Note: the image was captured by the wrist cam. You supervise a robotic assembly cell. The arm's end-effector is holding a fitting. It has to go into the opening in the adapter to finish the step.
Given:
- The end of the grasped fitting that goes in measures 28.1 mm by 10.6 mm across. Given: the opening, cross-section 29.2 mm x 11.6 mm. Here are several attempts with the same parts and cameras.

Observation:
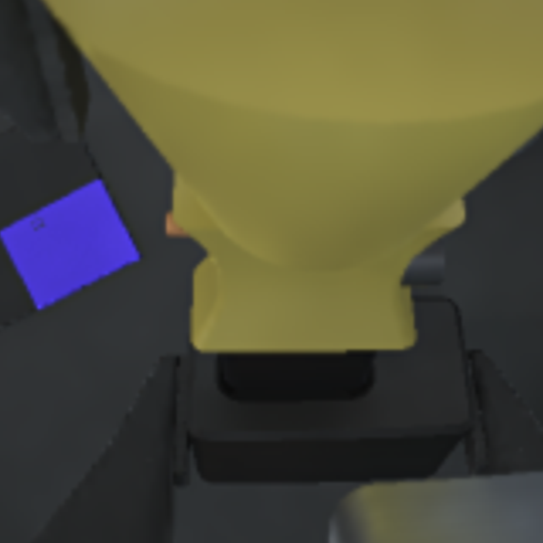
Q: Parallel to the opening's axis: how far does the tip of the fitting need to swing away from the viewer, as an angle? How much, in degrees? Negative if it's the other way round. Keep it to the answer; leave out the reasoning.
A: 0
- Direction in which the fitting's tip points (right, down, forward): [0.00, 0.61, 0.79]

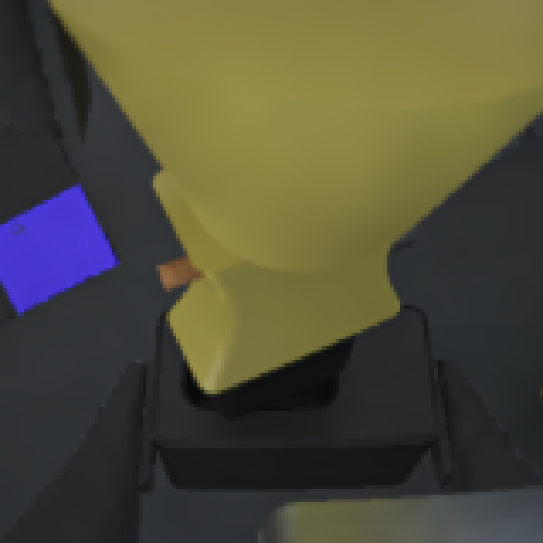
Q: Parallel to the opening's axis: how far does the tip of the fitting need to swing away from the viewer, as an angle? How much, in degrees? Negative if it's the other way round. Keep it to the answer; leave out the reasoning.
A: 2
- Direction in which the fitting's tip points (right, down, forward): [-0.04, 0.64, 0.77]

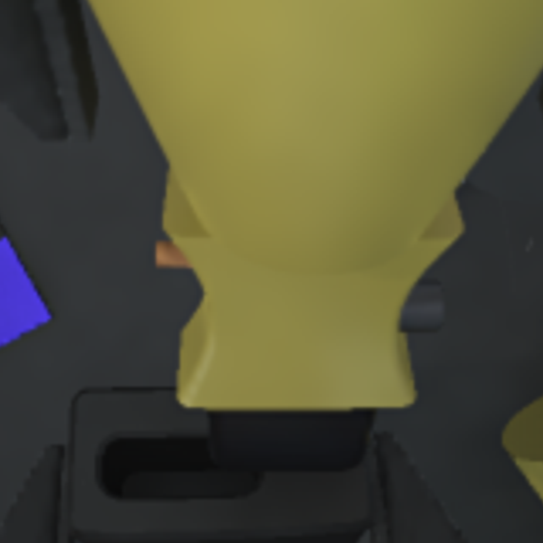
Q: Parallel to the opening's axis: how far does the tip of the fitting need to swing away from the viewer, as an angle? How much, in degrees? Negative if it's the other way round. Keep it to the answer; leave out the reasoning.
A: 13
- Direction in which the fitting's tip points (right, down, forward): [-0.02, 0.78, 0.62]

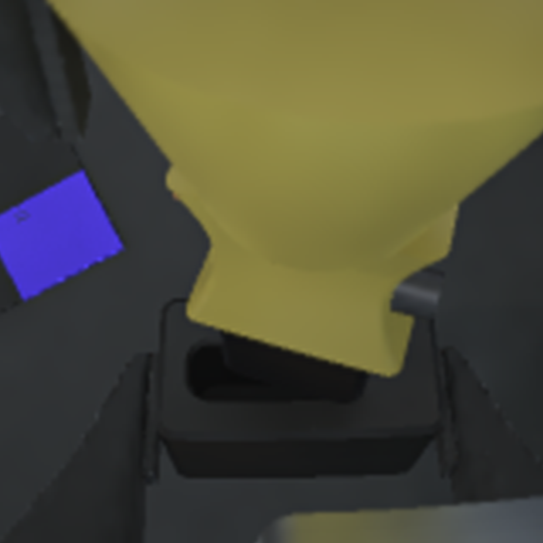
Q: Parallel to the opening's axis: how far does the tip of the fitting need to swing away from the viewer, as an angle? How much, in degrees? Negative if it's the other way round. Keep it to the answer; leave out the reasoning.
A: 2
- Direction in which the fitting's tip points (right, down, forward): [0.00, 0.61, 0.79]

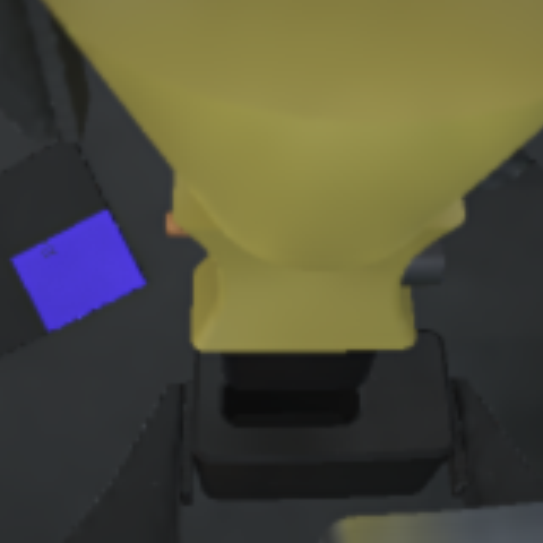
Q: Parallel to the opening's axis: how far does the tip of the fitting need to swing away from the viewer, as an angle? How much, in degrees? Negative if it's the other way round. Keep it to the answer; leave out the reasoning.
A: 0
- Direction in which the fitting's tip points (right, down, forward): [0.00, 0.61, 0.79]

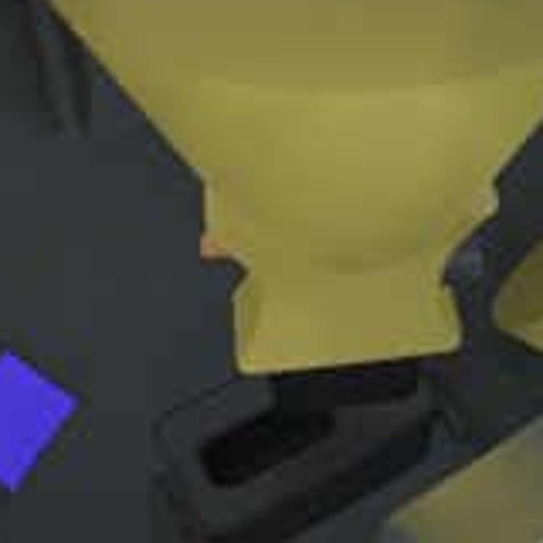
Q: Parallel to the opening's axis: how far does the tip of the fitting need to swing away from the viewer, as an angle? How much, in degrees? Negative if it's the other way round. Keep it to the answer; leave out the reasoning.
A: 1
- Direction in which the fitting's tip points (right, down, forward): [0.09, 0.65, 0.75]

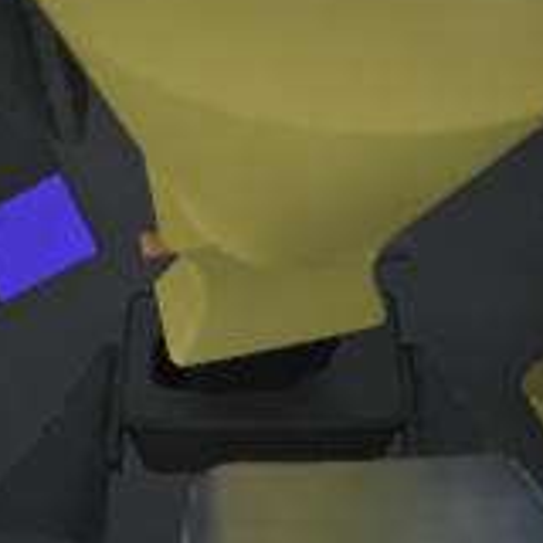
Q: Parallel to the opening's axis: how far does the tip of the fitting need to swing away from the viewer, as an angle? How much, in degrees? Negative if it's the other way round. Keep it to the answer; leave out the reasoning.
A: -1
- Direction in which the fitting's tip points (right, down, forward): [-0.07, 0.60, 0.80]

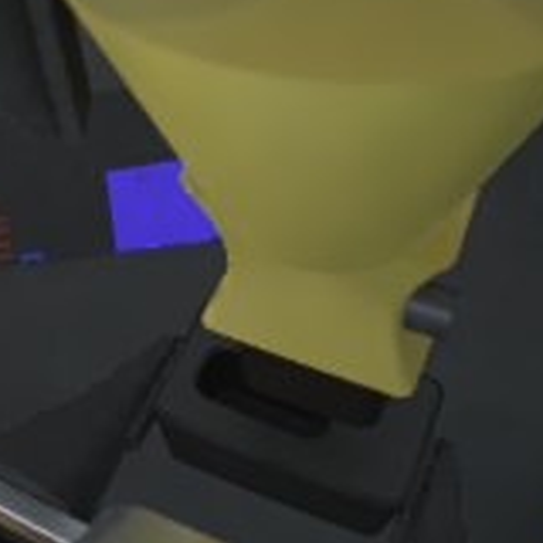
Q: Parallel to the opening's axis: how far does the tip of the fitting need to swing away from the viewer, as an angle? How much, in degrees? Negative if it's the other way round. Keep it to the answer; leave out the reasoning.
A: 5
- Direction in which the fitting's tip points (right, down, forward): [0.03, 0.66, 0.75]
